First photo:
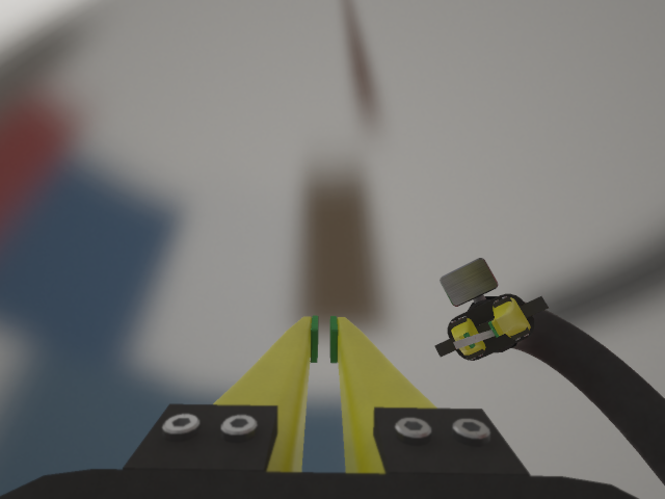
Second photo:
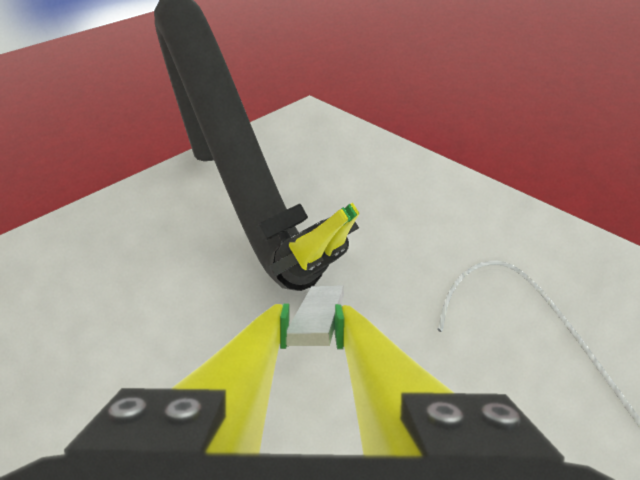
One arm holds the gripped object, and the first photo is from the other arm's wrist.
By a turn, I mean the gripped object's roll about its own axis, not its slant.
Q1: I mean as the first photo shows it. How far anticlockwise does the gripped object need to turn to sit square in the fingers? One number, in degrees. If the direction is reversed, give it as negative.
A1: 6
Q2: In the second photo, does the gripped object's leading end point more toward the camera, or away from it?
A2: Away
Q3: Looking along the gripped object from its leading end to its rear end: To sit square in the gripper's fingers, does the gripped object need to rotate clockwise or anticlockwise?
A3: Anticlockwise
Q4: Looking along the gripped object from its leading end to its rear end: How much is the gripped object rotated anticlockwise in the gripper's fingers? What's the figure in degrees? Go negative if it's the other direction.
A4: -6
